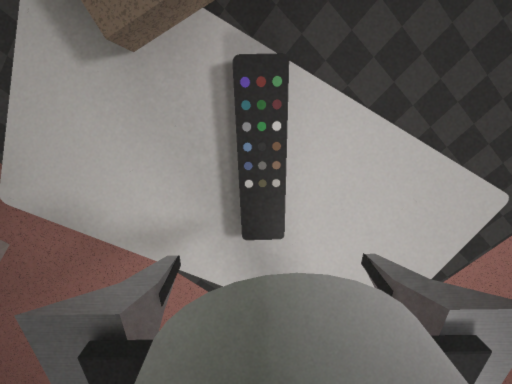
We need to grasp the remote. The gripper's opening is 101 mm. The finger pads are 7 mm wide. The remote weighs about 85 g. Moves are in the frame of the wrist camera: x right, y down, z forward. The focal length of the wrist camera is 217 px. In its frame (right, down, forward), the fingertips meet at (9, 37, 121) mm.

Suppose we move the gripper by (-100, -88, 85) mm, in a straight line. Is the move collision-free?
No.
